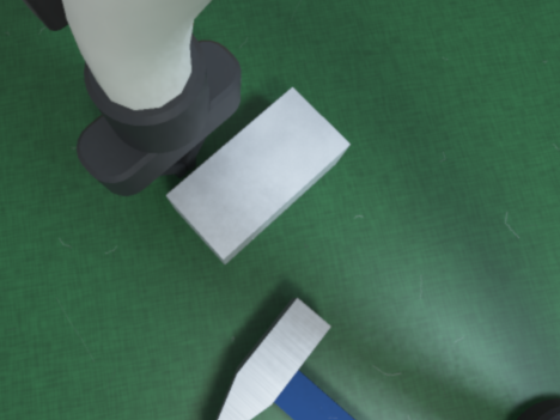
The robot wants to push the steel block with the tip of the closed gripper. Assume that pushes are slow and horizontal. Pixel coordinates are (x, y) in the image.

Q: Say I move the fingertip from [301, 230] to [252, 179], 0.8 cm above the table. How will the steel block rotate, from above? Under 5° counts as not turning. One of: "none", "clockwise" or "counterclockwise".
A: none
